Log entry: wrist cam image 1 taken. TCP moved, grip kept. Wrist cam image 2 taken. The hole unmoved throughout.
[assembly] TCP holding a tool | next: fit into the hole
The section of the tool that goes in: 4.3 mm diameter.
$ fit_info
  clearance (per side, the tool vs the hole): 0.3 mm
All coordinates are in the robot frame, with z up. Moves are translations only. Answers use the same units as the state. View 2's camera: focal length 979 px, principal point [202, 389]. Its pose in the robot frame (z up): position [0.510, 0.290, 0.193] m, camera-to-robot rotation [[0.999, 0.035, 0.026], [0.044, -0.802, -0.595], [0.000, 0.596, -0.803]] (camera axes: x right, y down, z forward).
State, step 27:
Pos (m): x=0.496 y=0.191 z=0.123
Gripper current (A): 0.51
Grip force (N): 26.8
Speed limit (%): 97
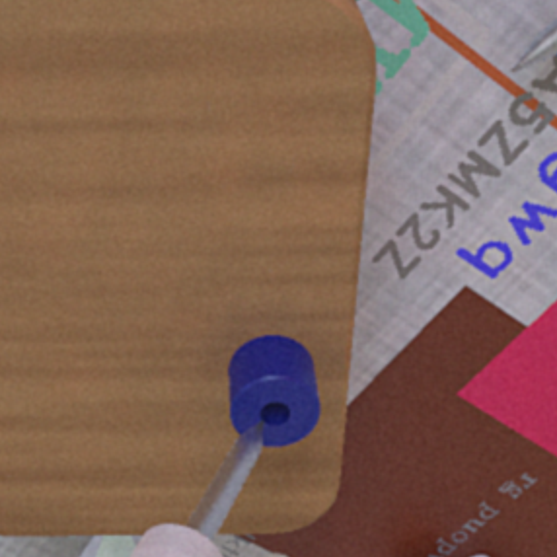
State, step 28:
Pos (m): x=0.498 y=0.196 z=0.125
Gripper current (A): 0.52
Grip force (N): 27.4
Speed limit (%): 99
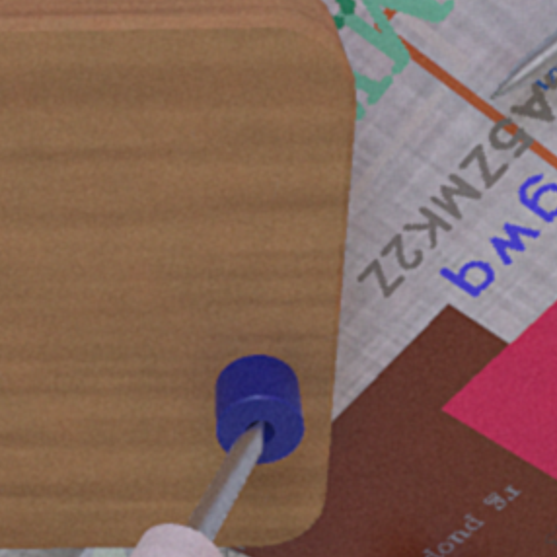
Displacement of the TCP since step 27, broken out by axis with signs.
x=0.002 y=0.005 z=0.002
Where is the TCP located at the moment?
x=0.498 y=0.196 z=0.125
